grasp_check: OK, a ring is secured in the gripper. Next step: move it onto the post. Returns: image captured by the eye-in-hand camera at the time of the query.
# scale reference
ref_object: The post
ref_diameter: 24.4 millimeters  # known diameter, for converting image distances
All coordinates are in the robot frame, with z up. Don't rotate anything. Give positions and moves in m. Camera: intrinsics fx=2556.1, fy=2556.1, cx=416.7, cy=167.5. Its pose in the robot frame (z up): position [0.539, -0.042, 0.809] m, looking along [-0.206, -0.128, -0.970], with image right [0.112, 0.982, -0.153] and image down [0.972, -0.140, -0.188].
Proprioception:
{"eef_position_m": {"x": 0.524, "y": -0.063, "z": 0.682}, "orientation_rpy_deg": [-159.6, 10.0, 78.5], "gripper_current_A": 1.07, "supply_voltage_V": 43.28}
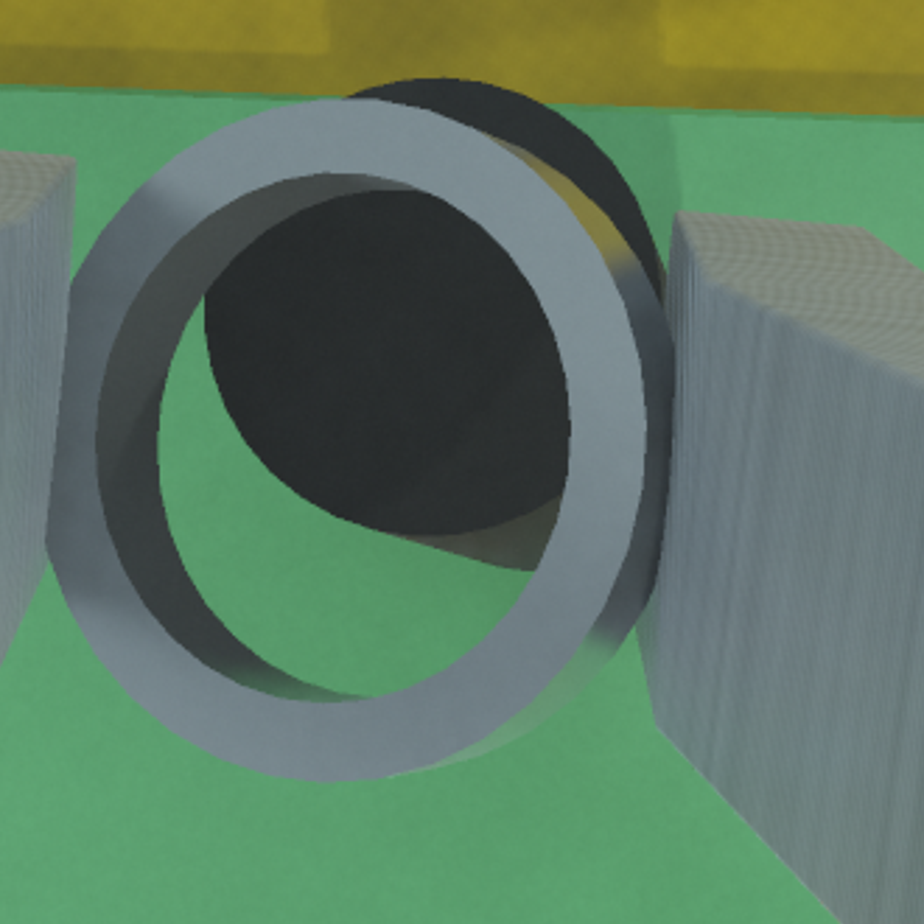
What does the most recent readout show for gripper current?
1.07 A
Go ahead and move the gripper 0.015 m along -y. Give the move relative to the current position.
{"x": 0.000, "y": -0.015, "z": 0.000}
